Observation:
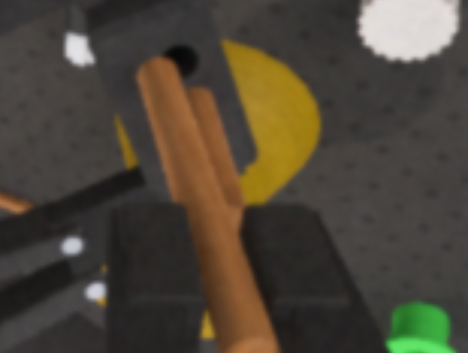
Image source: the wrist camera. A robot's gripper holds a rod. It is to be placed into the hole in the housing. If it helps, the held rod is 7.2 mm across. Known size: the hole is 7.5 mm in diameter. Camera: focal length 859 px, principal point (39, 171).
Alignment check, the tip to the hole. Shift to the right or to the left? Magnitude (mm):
5 mm right
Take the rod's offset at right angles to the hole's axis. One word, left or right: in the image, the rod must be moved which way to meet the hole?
right
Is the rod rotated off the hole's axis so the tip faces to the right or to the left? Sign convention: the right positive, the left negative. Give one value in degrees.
-3
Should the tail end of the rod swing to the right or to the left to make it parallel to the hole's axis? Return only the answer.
Left
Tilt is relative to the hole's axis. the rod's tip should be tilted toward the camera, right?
no
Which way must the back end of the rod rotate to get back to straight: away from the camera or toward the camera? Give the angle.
Toward the camera, 4°
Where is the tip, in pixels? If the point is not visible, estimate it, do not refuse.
(156, 73)
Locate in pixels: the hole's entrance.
(179, 62)
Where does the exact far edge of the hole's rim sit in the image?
(183, 79)
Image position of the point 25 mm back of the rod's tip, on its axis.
(183, 153)
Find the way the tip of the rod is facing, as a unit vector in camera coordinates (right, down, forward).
[-0.06, -0.61, 0.79]
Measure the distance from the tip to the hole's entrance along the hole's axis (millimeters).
4
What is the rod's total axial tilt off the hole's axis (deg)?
5
